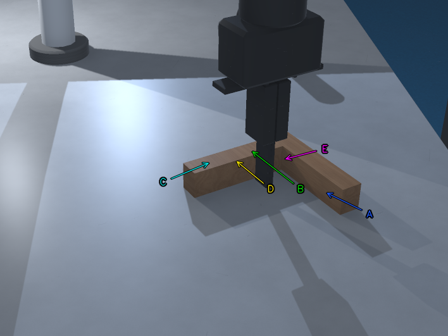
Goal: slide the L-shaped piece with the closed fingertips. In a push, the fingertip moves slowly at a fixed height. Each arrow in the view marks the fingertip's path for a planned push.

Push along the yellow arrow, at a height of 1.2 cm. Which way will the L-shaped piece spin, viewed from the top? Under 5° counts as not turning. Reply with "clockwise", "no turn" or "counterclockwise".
clockwise
